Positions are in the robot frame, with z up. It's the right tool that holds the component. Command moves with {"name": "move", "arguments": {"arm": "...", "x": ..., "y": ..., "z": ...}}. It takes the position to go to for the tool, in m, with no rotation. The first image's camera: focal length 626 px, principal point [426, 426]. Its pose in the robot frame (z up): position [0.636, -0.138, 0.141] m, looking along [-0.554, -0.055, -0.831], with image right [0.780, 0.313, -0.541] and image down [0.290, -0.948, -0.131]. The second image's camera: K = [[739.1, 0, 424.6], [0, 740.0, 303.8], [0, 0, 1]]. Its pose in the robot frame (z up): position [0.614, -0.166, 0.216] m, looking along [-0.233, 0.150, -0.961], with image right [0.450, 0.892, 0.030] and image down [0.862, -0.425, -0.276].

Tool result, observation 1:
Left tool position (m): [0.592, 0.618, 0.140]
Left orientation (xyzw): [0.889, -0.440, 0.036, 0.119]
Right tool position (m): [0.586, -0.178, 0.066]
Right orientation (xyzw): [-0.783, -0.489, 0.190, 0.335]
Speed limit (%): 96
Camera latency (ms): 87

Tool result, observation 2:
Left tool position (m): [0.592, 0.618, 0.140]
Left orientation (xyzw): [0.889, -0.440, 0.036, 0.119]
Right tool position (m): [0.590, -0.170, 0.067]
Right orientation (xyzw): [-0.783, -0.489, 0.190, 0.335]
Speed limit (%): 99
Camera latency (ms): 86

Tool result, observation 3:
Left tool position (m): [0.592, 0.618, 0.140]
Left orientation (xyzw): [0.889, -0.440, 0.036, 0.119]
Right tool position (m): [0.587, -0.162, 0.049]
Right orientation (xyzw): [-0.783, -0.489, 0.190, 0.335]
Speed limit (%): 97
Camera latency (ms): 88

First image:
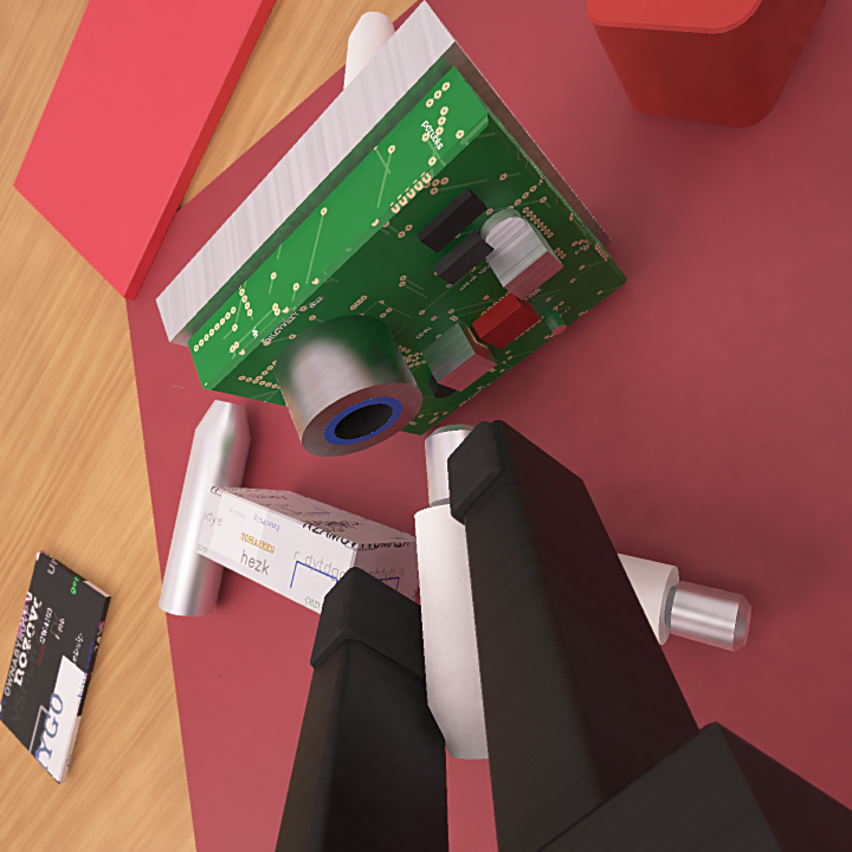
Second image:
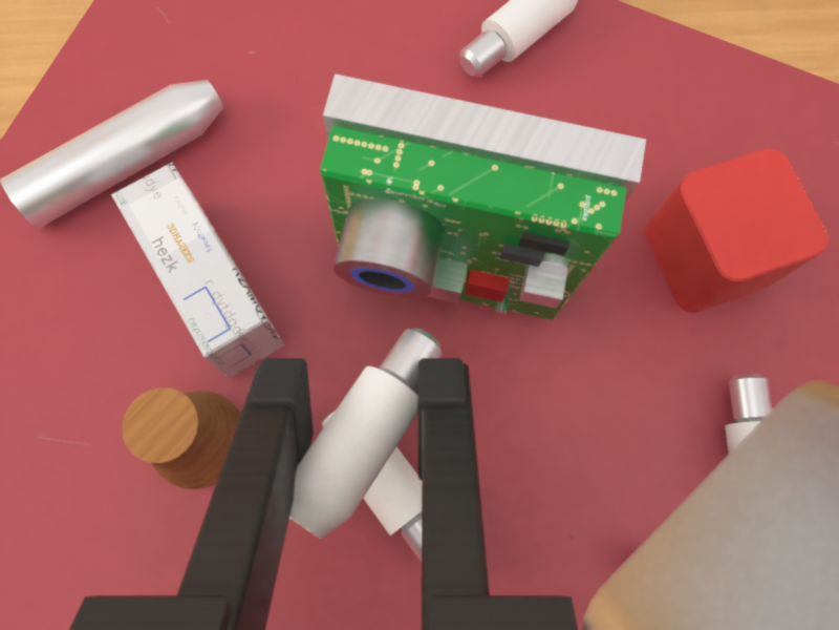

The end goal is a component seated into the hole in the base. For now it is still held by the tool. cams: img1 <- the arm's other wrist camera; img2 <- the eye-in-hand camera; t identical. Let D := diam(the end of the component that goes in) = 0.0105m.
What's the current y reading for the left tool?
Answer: 0.618

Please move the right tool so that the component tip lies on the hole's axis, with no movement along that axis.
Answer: {"name": "move", "arguments": {"arm": "right", "x": 0.579, "y": -0.172, "z": 0.054}}

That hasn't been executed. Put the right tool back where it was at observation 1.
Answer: {"name": "move", "arguments": {"arm": "right", "x": 0.586, "y": -0.178, "z": 0.066}}

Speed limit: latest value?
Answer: 97%

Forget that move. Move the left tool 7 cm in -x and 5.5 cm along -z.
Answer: {"name": "move", "arguments": {"arm": "left", "x": 0.522, "y": 0.618, "z": 0.085}}
